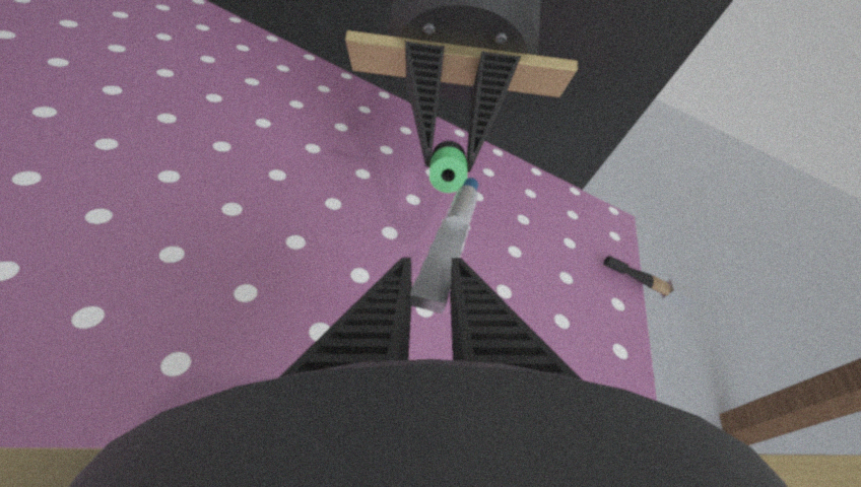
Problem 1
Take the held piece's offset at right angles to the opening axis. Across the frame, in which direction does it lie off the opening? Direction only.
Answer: right
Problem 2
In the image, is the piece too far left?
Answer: No
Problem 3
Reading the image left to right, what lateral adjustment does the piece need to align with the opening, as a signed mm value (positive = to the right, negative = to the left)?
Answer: -10.0 mm
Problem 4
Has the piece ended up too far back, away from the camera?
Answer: No
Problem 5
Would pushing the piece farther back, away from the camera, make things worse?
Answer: No
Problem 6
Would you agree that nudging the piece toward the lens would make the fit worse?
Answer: Yes
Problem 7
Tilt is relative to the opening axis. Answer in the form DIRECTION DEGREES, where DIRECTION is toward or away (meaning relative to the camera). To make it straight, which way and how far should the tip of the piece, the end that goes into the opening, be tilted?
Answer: toward 4
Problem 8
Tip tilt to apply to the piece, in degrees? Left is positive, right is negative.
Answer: +10°
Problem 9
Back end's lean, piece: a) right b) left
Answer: b
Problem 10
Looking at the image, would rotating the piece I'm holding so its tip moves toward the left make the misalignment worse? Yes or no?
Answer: No
